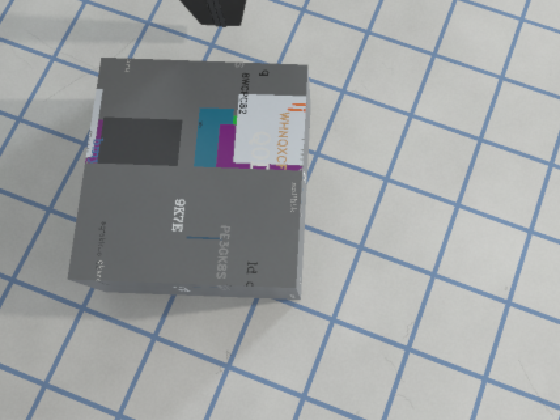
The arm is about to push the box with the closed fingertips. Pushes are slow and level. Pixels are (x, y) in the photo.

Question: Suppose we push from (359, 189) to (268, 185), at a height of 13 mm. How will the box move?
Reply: It slides along with almost no turn.
